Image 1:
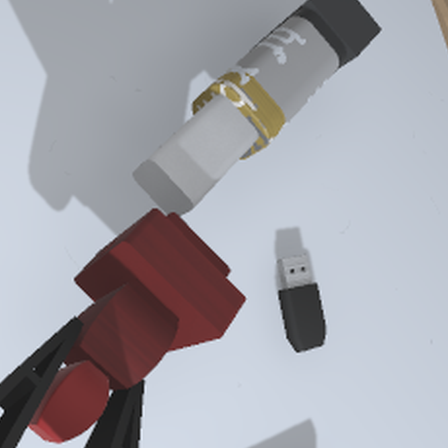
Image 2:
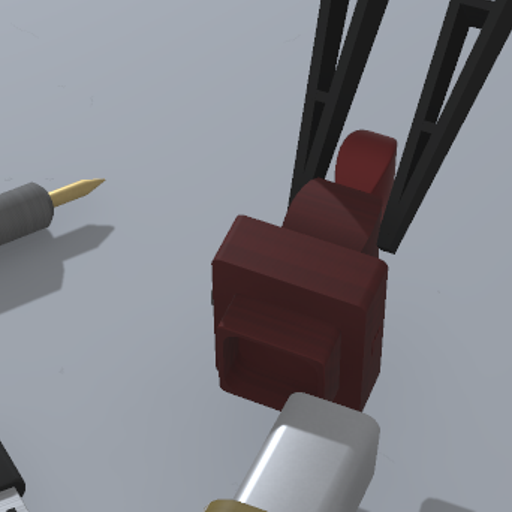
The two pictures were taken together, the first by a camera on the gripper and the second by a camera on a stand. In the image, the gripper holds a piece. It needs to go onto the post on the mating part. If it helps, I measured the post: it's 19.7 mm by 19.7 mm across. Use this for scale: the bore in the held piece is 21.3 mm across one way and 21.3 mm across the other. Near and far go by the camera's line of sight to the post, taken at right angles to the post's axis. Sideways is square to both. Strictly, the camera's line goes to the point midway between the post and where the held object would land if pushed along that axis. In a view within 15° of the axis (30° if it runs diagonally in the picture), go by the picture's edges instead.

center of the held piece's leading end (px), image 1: [183, 252]
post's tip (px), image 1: [161, 190]
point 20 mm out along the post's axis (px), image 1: [117, 235]
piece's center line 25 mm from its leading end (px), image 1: [134, 312]
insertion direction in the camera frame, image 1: [0.51, -0.63, 0.58]
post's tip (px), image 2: [331, 436]
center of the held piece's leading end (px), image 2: [270, 377]
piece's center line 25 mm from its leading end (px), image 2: [313, 288]
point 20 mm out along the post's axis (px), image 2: [364, 373]
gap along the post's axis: 9.4 mm
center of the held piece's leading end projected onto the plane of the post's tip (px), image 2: [253, 406]
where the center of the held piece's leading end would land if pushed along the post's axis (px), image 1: [202, 231]

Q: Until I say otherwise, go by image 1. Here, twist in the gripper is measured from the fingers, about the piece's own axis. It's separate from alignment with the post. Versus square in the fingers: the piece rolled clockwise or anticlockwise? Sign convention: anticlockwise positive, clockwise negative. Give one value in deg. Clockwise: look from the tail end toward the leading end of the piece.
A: 1

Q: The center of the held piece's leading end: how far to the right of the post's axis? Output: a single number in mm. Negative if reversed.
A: 17.3

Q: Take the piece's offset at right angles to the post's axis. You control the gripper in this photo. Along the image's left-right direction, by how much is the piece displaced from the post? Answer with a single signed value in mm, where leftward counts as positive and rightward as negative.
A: -17.3 mm

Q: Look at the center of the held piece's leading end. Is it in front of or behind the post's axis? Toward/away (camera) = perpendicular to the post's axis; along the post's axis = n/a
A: behind

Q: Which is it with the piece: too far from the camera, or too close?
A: Too far from the camera, 1.5 mm.

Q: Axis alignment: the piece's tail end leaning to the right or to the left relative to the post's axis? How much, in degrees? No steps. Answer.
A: 1 degree right

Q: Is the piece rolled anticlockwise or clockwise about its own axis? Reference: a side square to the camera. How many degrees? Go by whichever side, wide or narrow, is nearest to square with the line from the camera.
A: 12 degrees clockwise

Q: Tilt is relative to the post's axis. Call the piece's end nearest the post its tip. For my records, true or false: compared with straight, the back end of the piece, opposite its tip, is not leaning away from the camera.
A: True

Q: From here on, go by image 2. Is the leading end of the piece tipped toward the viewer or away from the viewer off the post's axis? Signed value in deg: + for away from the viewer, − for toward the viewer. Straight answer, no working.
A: 11

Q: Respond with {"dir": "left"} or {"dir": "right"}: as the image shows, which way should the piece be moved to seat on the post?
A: {"dir": "right"}
